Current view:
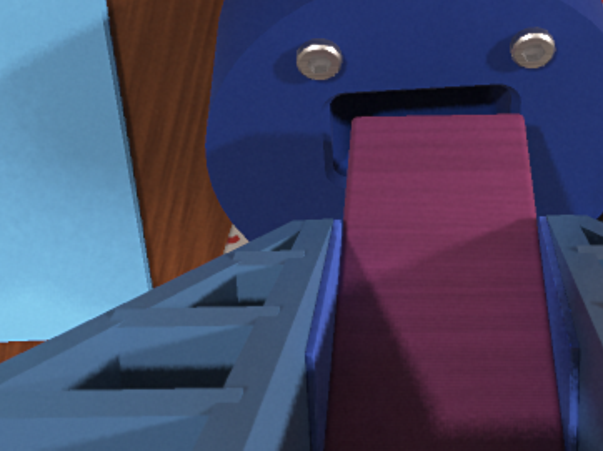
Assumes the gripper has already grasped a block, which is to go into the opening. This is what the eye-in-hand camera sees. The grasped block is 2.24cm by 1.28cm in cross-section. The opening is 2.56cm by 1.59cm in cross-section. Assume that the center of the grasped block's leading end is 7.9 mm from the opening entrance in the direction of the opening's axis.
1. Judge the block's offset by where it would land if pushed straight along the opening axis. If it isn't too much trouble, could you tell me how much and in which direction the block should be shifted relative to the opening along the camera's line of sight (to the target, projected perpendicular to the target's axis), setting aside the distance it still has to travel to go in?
4.7 mm away from the camera
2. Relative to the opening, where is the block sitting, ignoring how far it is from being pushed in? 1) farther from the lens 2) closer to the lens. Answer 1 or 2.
2
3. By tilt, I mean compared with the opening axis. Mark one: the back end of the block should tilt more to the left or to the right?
right
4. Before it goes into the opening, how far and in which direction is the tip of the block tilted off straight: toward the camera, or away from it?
3° away from the camera
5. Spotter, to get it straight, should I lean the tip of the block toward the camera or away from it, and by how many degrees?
Toward the camera, 3°
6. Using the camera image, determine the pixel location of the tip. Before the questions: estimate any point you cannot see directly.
[438, 149]
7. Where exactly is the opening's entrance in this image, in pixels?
[421, 137]
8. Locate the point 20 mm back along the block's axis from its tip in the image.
[440, 260]
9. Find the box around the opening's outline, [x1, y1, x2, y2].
[328, 89, 513, 183]
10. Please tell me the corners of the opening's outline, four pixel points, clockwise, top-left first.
[328, 100], [513, 89], [507, 172], [334, 183]
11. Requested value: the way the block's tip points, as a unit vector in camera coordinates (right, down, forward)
[0.00, -0.58, 0.81]
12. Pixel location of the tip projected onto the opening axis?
[426, 176]
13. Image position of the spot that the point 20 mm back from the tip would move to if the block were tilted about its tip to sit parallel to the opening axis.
[455, 263]
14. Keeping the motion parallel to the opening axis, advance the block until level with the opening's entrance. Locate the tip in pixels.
[432, 111]
